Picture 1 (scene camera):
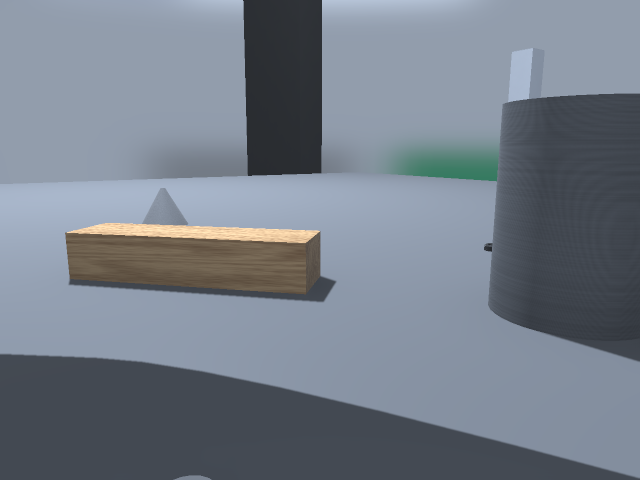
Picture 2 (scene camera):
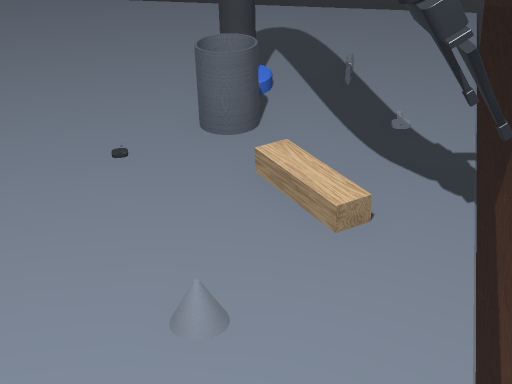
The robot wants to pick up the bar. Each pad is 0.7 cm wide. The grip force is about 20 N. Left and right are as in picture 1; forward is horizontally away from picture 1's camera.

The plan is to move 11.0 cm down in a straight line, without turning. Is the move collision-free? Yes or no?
No
